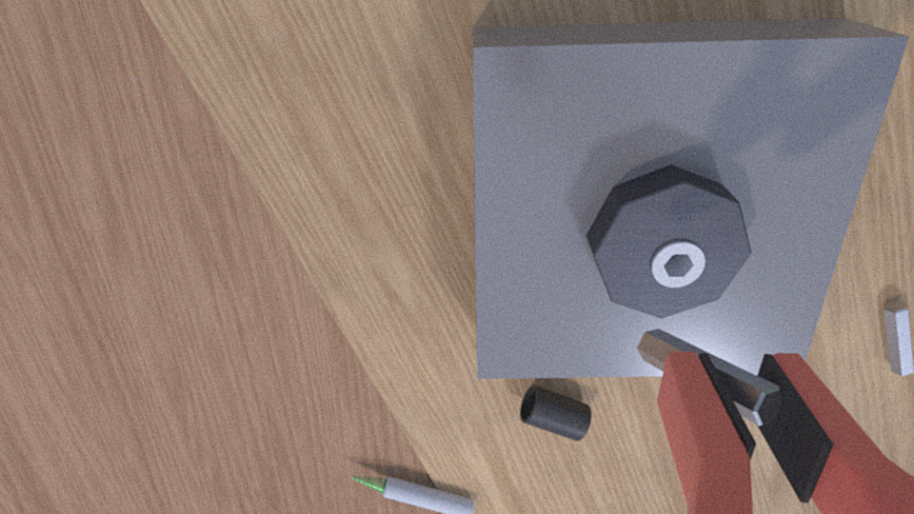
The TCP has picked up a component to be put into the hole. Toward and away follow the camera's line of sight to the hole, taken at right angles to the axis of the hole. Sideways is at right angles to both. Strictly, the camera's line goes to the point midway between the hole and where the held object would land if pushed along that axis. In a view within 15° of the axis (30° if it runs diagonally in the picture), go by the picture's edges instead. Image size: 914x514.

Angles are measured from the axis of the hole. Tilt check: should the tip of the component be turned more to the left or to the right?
right

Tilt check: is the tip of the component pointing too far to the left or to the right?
left

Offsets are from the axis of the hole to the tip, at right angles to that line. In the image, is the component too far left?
Yes

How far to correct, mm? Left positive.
-16.0 mm
